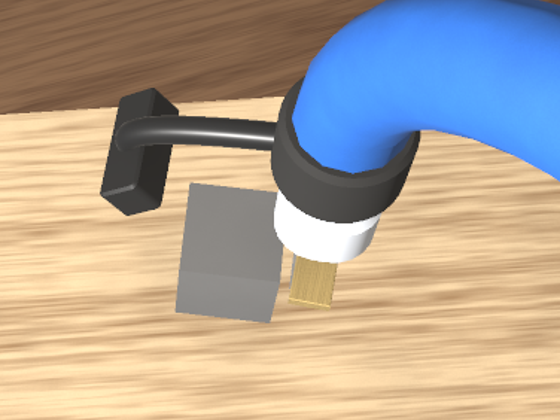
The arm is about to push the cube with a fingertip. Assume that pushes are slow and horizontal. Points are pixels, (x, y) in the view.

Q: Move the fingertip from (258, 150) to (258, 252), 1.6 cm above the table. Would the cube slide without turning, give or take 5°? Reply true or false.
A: false
